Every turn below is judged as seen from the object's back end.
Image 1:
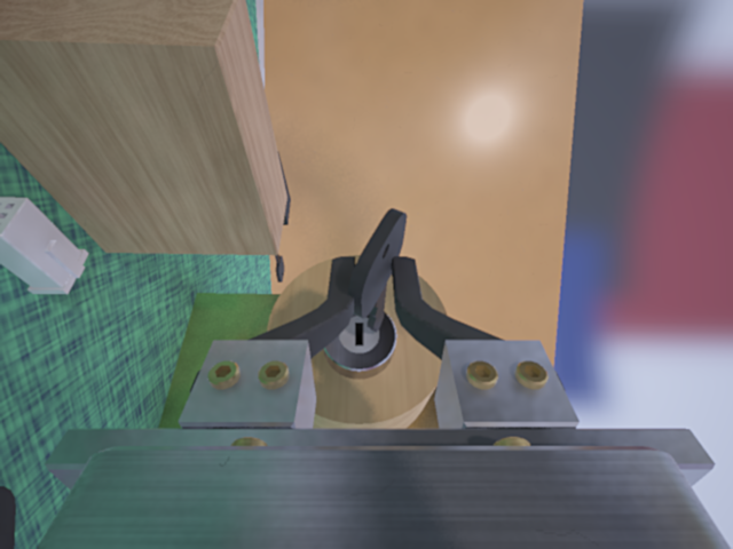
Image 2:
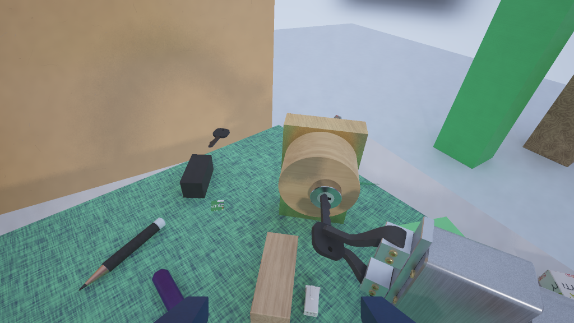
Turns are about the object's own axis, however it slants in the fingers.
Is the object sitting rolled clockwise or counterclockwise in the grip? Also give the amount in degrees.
clockwise, 27°
